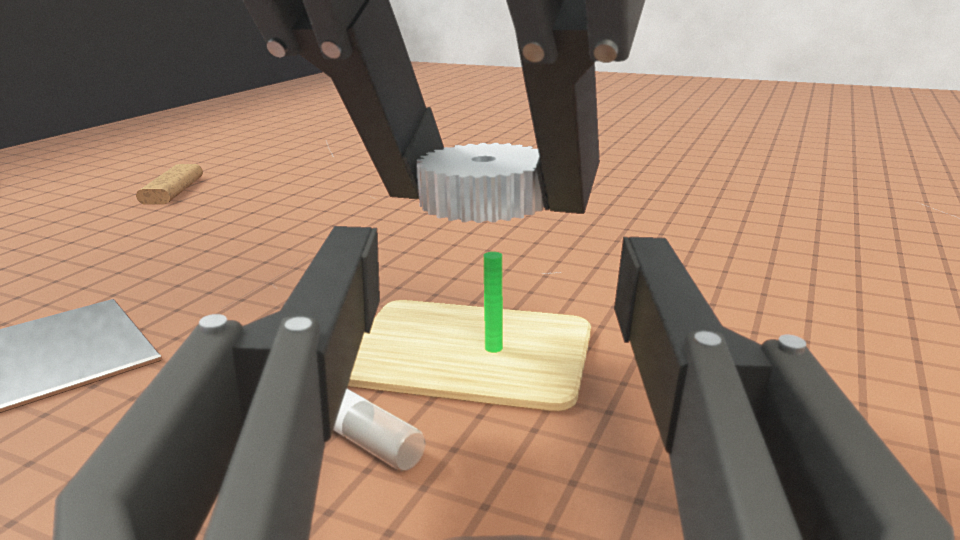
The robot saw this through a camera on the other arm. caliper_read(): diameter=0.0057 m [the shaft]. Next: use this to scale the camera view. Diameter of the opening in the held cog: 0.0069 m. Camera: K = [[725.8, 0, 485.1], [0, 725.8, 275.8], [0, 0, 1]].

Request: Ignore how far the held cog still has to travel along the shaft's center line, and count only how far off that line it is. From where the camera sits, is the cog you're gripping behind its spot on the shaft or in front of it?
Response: In front
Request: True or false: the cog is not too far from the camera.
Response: True
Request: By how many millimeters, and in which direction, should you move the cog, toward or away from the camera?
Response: 3 mm away from the camera
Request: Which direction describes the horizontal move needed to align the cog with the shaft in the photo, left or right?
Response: Right
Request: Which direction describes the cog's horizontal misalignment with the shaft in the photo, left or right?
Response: Left
